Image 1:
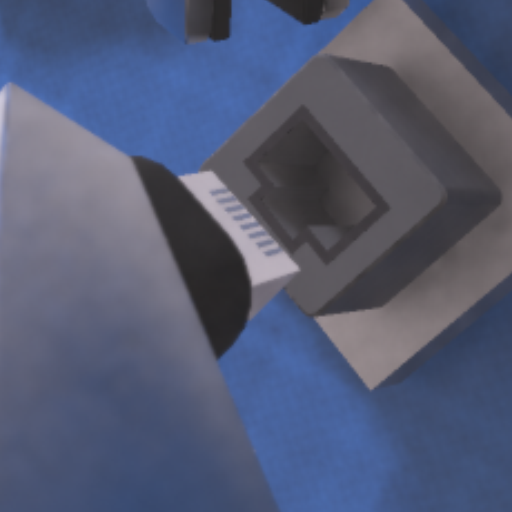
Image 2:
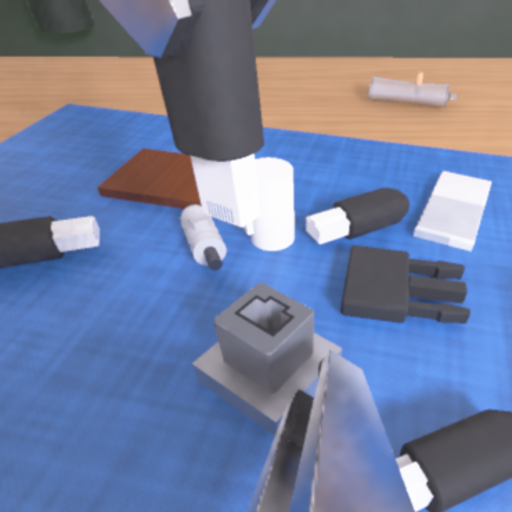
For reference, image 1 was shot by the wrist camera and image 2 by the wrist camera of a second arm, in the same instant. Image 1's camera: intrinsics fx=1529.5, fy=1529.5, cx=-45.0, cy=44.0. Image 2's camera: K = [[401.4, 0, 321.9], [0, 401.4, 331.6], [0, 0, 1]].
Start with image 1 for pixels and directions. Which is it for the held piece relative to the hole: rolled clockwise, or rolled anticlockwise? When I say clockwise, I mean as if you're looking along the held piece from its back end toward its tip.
anticlockwise

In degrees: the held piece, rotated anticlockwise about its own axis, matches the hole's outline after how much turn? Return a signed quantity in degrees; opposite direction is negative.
-2
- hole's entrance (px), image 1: (314, 184)
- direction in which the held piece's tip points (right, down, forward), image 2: [0.01, 0.73, 0.69]
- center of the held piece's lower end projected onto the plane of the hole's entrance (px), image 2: (246, 303)

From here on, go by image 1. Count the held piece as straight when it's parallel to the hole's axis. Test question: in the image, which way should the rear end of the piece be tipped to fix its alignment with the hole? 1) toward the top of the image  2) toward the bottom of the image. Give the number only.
1
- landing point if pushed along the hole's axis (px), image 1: (356, 238)
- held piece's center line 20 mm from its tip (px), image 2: (215, 120)
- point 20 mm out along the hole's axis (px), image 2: (258, 256)
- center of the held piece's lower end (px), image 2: (232, 215)
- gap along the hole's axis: 28.3 mm
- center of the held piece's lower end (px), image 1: (232, 244)
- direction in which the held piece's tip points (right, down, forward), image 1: [0.58, -0.01, 0.82]
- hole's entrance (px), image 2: (264, 315)

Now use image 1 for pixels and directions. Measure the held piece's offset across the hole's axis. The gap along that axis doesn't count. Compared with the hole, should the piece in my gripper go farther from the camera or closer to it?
It should go farther from the camera.

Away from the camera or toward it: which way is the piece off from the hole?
toward
